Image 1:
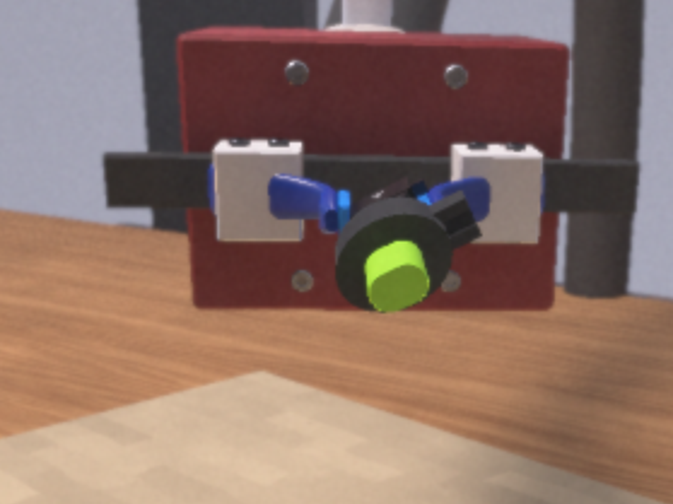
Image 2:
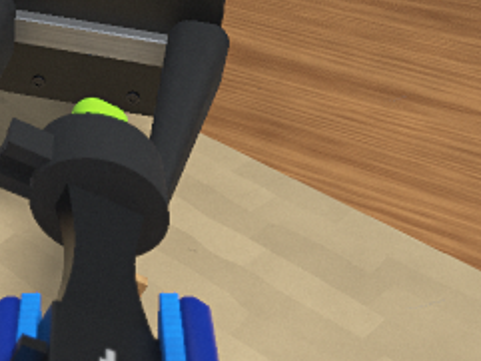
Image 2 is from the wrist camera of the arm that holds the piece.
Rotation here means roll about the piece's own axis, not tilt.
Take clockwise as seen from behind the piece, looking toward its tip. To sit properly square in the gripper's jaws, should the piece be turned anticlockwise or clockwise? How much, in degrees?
26.6 deg anticlockwise
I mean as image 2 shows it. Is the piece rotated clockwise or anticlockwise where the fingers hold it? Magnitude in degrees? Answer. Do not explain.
26.6 deg clockwise
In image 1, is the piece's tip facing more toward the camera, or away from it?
Toward
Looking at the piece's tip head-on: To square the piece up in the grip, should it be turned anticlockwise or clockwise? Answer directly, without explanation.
Clockwise
